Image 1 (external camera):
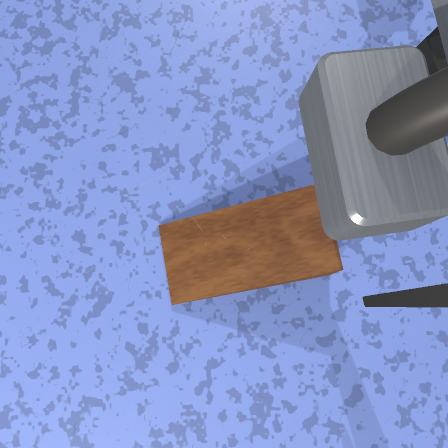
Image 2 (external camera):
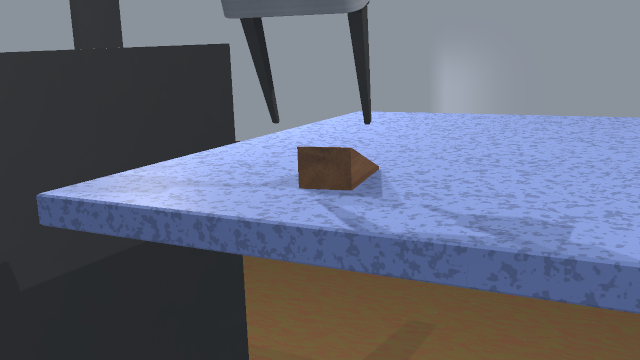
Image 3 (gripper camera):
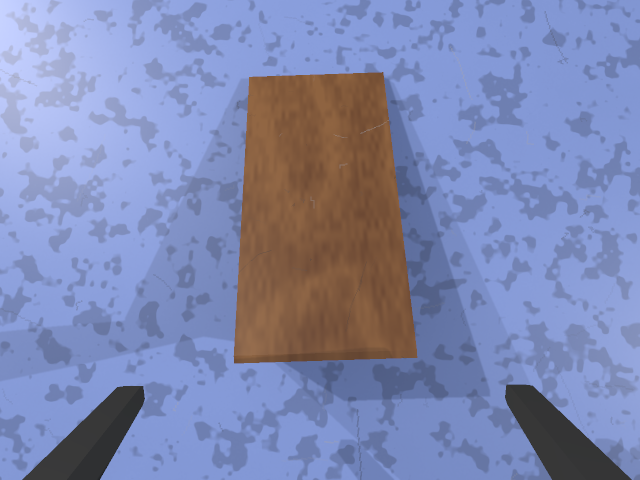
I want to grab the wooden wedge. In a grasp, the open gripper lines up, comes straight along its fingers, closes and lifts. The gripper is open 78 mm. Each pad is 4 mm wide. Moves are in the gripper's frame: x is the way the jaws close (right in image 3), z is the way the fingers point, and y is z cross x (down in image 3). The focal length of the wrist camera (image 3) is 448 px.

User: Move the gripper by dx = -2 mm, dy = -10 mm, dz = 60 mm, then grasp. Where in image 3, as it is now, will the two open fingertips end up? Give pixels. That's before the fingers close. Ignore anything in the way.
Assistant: (204, 265) and (433, 263)

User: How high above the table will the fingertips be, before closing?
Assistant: 6 mm

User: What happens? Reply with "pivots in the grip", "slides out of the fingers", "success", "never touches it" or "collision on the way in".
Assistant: success

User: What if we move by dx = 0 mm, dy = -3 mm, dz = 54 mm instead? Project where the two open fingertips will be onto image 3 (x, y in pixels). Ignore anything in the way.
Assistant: (206, 290) and (441, 289)

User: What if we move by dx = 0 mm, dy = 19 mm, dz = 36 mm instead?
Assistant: (197, 378) and (453, 377)

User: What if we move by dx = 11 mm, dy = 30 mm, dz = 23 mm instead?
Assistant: (225, 438) and (502, 437)

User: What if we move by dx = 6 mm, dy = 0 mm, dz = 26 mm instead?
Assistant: (202, 339) and (489, 338)
